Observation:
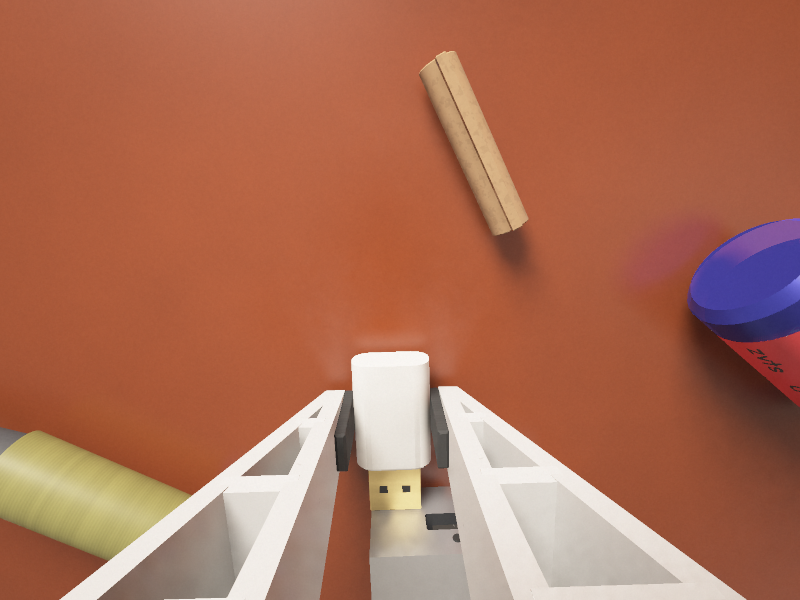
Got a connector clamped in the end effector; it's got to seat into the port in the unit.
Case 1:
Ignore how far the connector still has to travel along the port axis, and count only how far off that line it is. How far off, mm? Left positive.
13 mm
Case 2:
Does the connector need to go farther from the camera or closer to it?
Closer to the camera, by 5 mm.
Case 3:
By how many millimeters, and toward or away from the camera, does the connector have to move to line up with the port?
5 mm toward the camera.
